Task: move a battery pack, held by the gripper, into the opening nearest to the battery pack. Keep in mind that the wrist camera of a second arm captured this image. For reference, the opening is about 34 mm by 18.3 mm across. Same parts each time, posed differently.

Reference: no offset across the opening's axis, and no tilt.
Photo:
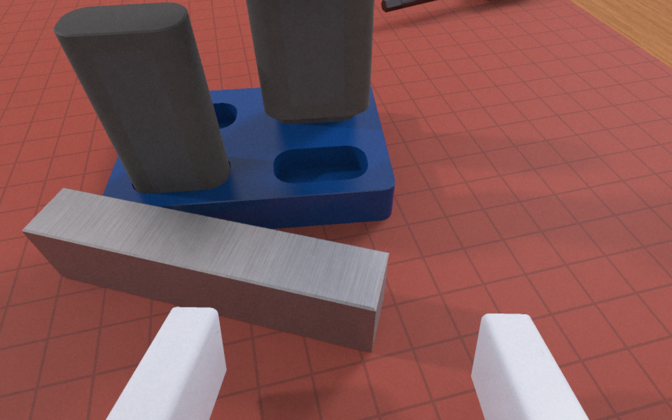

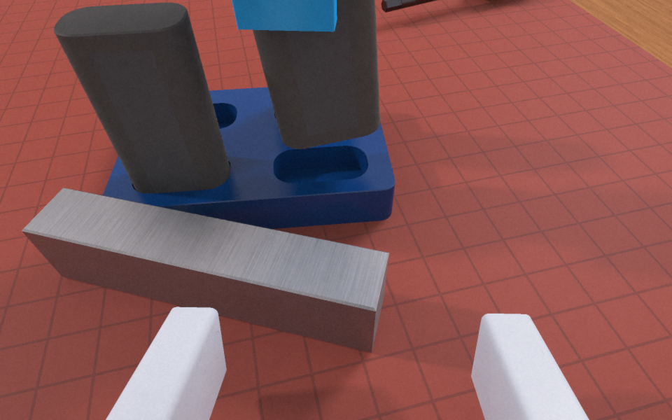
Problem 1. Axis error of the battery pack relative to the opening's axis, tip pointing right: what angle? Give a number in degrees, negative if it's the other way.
5
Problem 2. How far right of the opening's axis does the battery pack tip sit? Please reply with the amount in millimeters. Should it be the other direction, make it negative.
3.9
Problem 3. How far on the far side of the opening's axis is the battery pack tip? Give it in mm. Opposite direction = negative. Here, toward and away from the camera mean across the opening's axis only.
0.3
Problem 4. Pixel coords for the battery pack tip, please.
(330, 126)
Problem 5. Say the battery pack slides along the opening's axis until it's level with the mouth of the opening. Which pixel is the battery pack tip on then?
(331, 162)

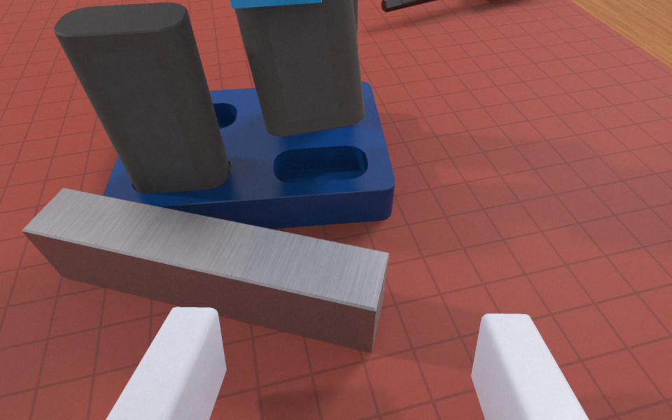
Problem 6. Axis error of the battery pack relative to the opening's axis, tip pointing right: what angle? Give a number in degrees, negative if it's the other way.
6
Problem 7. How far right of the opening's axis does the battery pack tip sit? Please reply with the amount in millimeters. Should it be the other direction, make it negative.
-0.8
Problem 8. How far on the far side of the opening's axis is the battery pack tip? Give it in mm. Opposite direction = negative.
2.8
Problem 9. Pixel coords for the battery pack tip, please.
(315, 120)
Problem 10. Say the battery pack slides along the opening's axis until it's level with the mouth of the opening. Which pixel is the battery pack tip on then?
(318, 158)
